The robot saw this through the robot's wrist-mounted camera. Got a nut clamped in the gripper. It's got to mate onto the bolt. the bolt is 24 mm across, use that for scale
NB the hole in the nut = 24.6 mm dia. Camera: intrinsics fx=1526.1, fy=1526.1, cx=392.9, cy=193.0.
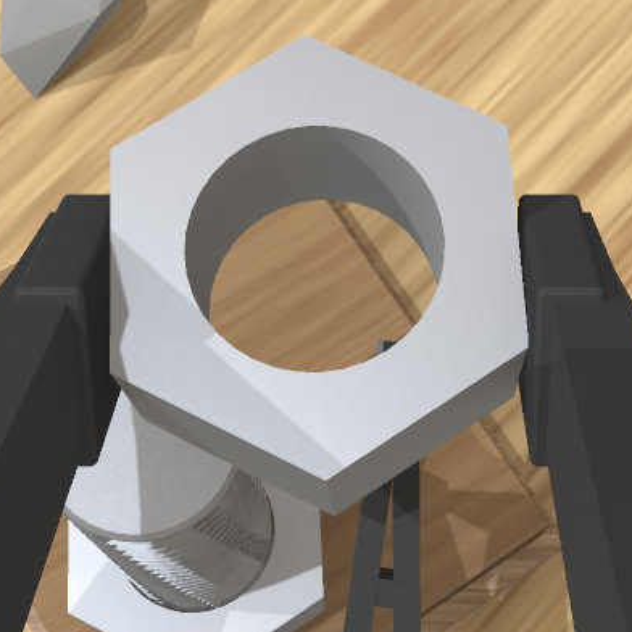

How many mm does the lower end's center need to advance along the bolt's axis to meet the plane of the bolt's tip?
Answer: Can't tell exactly from nearly end-on: about 2 to 20 mm. A look from the side would help.
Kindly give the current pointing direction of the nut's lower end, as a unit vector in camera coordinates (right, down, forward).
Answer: [0.00, 0.36, 0.93]
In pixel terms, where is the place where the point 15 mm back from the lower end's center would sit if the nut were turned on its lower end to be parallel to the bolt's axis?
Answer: (323, 263)
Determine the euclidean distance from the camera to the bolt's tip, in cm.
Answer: 17.3 cm
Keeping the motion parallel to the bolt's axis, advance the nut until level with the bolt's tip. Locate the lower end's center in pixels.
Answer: (325, 336)
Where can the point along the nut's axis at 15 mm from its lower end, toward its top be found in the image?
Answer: (317, 263)
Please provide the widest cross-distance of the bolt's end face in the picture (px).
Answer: 201 px
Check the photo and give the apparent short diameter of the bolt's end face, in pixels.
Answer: 189 px
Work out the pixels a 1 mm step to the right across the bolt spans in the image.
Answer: 9.1
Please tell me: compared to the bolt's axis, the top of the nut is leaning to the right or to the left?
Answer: left
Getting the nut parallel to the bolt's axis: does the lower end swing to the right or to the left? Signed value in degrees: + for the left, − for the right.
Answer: 2
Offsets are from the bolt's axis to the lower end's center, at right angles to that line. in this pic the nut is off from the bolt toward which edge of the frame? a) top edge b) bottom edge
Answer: a
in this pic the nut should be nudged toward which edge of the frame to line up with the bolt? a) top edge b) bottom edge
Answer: b
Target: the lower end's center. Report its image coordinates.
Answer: (324, 307)
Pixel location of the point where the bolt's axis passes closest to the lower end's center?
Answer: (126, 411)
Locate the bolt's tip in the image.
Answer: (139, 435)
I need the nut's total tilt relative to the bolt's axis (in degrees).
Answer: 2 degrees
